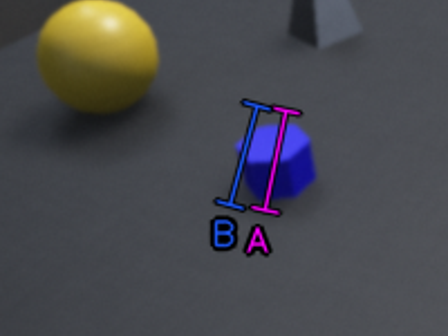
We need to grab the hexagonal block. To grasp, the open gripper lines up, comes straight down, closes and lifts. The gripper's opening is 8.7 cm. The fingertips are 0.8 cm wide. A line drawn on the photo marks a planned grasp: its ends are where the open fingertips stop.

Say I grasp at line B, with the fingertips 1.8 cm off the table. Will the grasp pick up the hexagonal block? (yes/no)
no
